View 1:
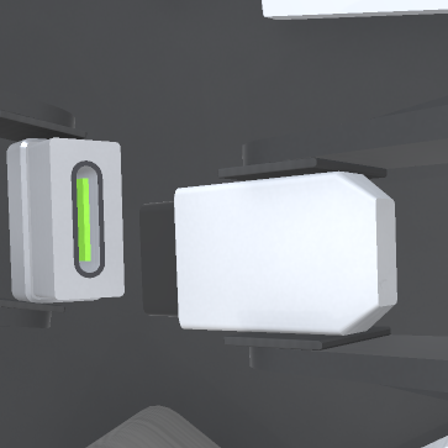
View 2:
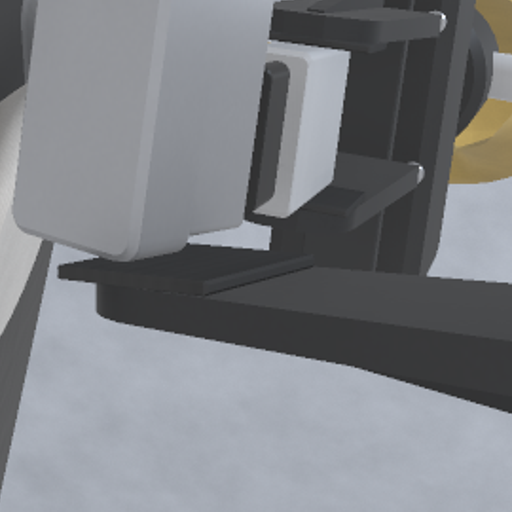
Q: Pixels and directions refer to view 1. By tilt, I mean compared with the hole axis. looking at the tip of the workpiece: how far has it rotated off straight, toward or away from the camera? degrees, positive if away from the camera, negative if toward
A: -17°
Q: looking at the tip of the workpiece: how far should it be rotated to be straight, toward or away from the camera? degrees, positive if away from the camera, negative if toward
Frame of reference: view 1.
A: +17°
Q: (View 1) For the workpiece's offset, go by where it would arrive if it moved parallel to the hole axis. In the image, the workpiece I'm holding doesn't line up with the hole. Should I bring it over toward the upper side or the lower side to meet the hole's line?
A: upper
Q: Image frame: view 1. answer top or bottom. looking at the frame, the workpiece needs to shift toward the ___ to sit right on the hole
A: top
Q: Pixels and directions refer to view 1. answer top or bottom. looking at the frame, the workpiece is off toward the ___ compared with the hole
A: bottom
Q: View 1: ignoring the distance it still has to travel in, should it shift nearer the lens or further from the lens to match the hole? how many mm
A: nearer the lens, 4.0 mm
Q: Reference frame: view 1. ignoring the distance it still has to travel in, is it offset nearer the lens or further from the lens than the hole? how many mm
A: further from the lens, 4.0 mm
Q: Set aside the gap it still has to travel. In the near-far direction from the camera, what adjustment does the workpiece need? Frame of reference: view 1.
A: Move it nearer the camera.
